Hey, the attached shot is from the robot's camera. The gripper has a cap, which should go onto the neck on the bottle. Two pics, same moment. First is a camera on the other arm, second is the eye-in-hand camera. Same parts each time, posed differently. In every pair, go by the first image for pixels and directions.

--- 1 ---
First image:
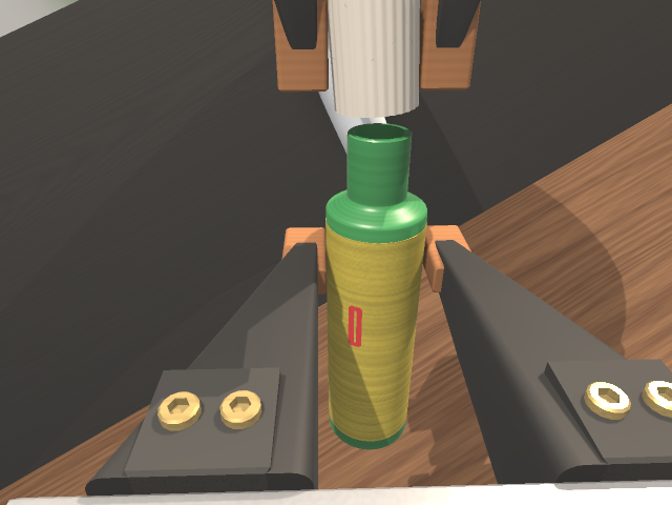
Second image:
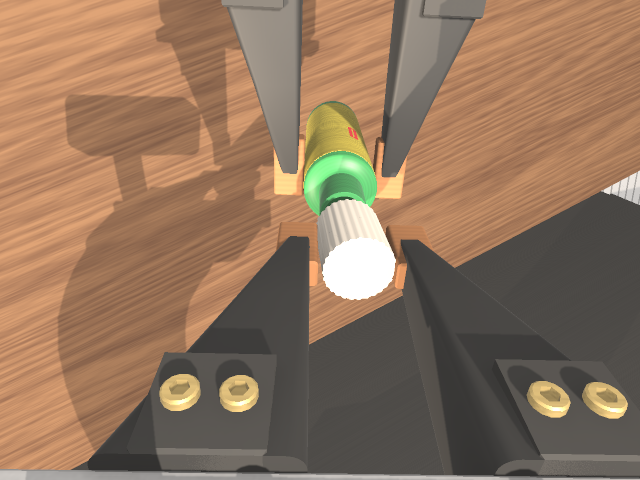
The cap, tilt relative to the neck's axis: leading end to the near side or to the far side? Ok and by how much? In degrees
Far side, 1°
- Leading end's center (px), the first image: x=376, y=106
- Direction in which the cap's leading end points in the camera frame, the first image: [0.08, 0.86, 0.51]

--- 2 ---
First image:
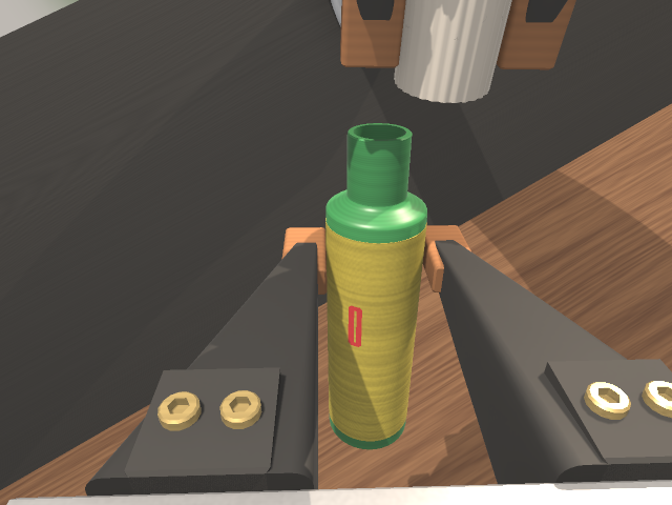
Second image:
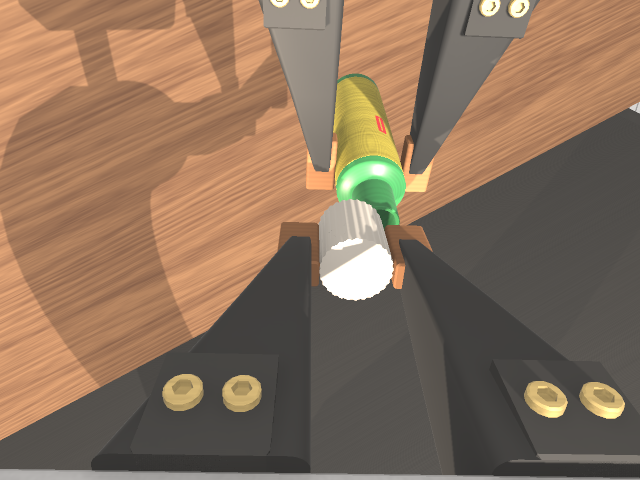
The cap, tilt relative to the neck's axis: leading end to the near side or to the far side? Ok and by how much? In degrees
Far side, 12°
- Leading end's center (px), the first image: x=441, y=82
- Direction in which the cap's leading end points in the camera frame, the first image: [-0.02, 0.74, 0.67]

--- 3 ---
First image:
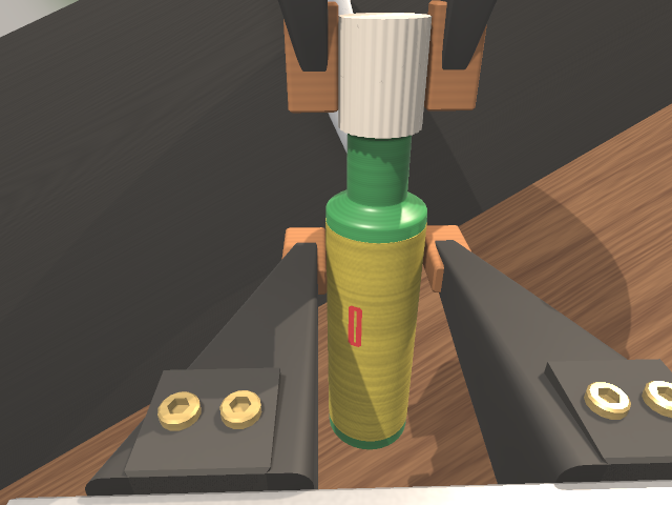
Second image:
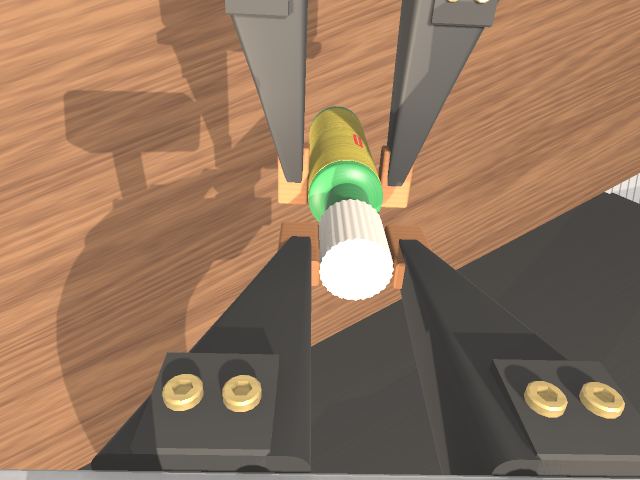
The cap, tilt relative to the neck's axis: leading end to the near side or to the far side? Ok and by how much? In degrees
0°
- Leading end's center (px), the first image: x=379, y=126
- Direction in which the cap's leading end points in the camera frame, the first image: [0.01, 0.86, 0.50]

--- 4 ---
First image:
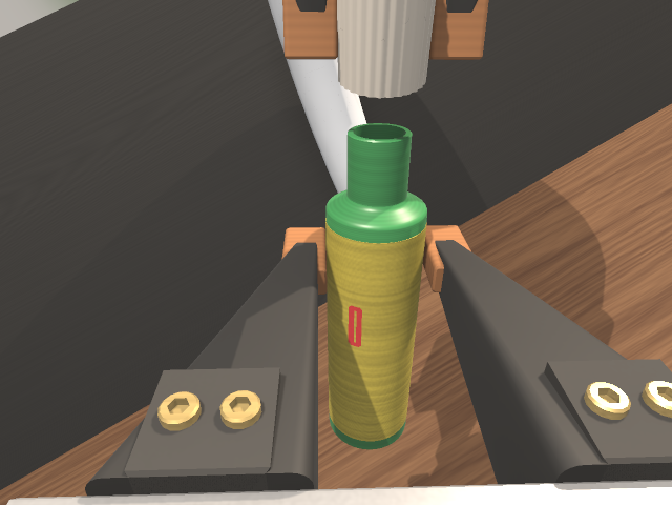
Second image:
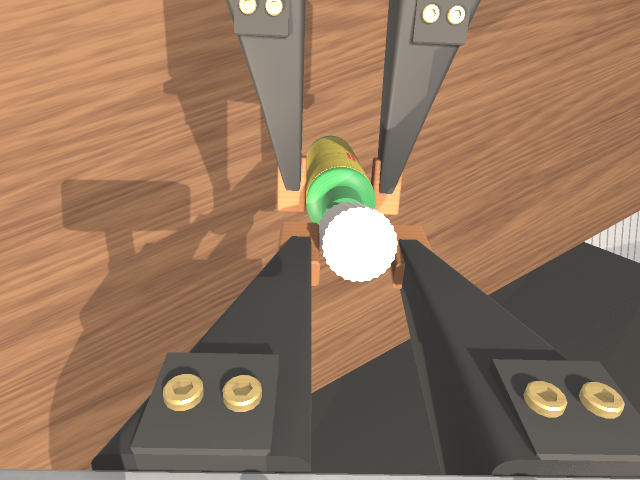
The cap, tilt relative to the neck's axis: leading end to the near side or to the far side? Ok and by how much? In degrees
Far side, 13°
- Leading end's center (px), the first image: x=381, y=78
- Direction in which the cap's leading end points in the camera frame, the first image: [0.02, 0.72, 0.69]

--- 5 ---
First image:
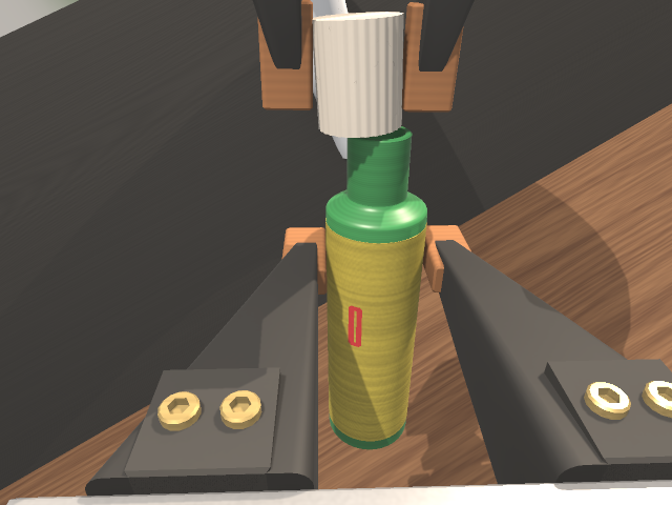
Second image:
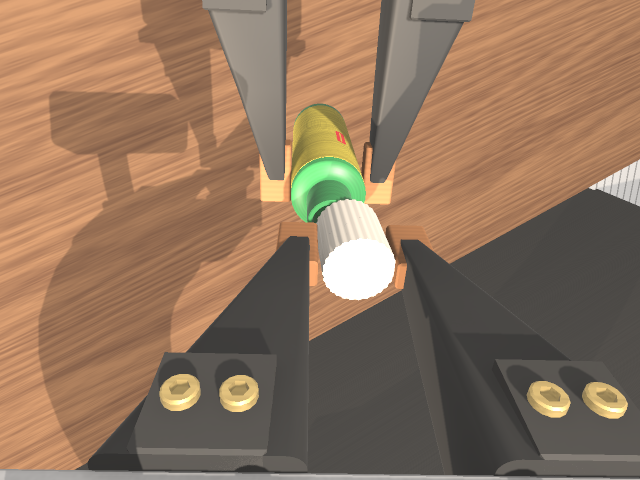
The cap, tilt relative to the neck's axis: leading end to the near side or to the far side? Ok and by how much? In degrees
0°
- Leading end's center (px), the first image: x=360, y=125
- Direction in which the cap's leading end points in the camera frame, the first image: [0.05, 0.86, 0.50]

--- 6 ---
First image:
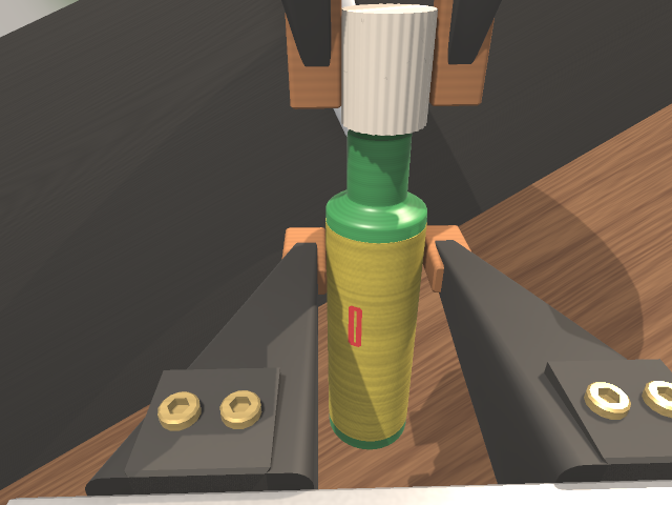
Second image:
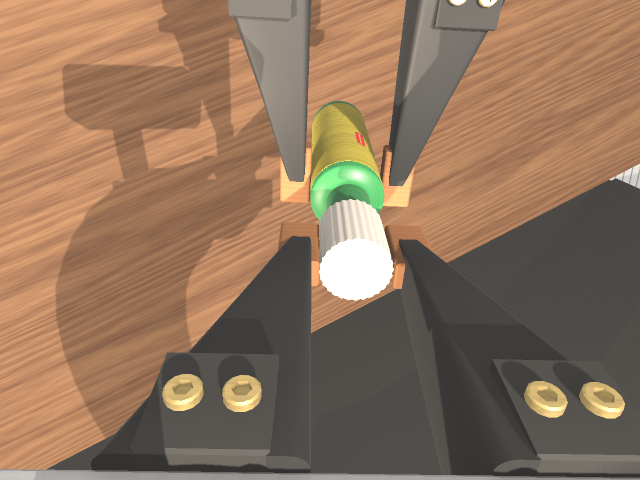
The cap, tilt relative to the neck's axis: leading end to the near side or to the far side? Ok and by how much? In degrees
Far side, 2°
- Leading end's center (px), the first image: x=383, y=121
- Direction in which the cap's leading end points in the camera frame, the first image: [0.01, 0.84, 0.54]
